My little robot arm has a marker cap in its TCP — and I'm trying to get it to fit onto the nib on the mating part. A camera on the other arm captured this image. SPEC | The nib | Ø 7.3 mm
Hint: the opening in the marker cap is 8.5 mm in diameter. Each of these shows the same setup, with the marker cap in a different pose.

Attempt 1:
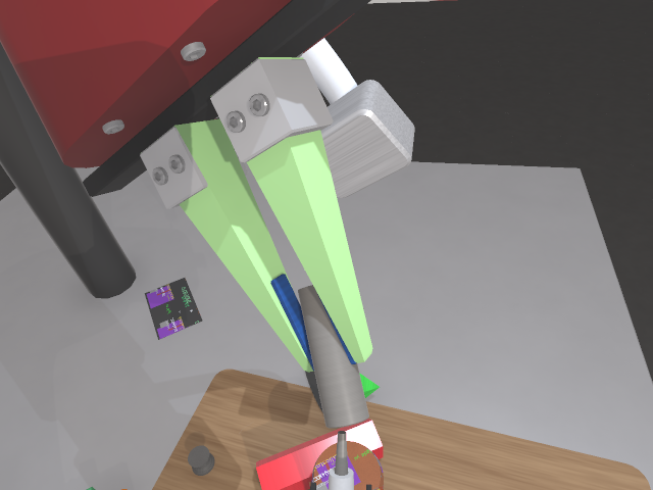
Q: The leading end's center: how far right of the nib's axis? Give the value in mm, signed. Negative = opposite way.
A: 1.5

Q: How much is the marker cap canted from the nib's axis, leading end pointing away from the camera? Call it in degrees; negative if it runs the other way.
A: -11

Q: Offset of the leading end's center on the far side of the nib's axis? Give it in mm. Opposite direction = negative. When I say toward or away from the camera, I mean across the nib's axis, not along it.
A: -1.7

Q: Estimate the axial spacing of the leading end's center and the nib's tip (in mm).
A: 3.4 mm

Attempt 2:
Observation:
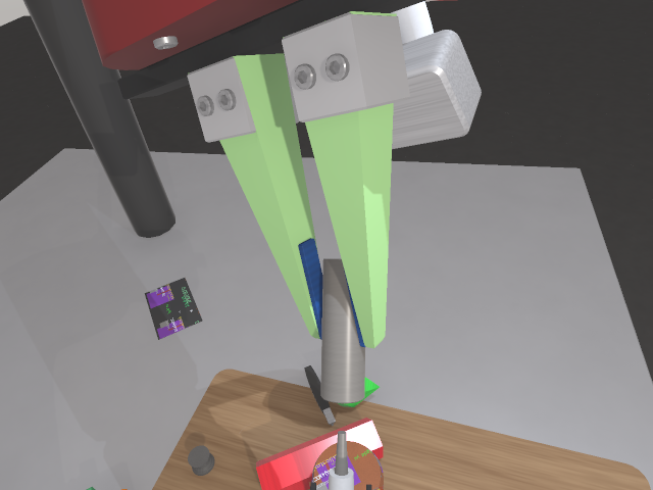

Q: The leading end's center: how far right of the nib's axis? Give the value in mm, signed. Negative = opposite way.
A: 0.0

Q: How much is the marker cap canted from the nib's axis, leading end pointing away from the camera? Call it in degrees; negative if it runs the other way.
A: 0

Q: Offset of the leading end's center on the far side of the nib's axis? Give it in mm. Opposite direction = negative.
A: 0.0

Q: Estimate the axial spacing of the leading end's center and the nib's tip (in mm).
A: 9.5 mm

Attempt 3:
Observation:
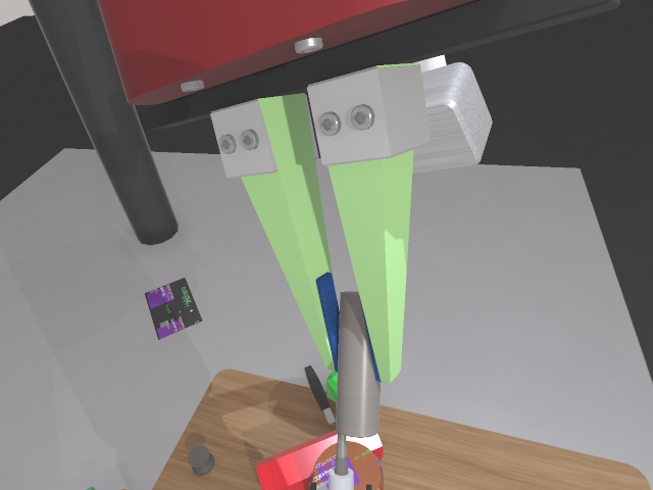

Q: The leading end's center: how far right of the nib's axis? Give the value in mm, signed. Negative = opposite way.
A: 4.1

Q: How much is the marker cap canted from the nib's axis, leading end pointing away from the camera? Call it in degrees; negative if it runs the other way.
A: -2

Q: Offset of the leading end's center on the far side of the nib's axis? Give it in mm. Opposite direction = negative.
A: 1.3

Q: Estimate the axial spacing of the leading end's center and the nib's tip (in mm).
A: 0.3 mm

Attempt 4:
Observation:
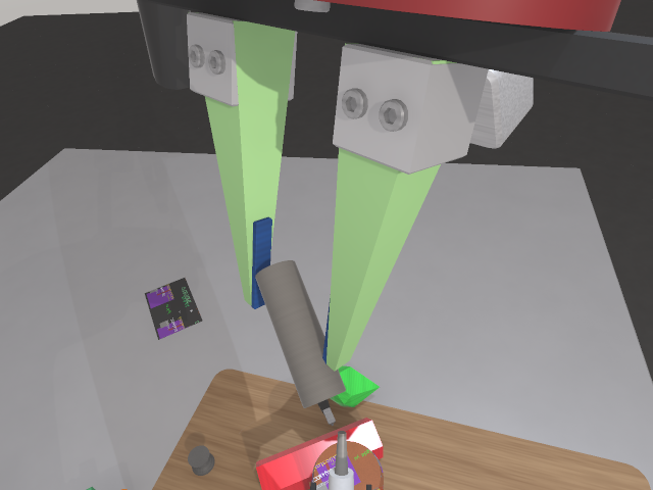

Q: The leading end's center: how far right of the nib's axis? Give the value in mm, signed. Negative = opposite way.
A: -4.5

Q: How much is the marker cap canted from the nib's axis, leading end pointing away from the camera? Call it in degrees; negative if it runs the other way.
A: -17

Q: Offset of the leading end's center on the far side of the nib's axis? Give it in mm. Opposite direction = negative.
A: -6.1

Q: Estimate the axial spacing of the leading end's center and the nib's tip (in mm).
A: 10.6 mm
